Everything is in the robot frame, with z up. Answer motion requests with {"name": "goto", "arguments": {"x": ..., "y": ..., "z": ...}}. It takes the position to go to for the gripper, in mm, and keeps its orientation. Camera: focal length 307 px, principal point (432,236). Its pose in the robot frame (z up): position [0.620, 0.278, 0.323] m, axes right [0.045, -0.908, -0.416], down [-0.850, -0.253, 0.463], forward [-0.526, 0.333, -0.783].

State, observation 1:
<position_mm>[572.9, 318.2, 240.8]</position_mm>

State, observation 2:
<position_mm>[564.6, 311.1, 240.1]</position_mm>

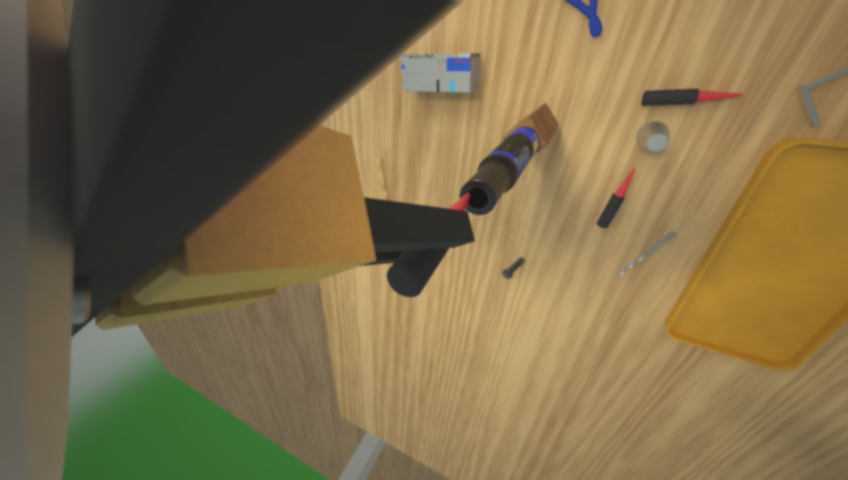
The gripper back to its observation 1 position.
{"name": "goto", "arguments": {"x": 572.9, "y": 318.2, "z": 240.8}}

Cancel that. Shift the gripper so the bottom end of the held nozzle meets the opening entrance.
{"name": "goto", "arguments": {"x": 562.9, "y": 307.6, "z": 237.9}}
